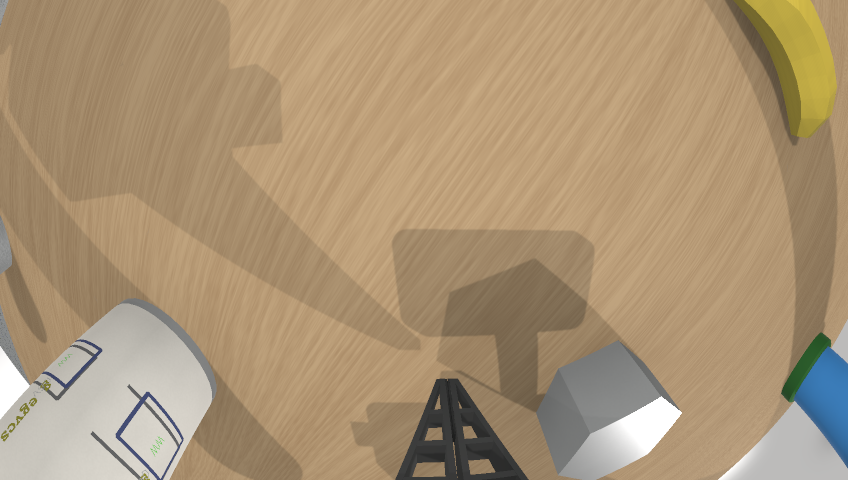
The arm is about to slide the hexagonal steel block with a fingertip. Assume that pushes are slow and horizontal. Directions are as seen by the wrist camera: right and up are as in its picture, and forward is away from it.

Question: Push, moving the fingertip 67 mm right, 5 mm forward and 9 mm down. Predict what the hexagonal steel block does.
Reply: It slides, and turns clockwise by about 35° (seen from above).
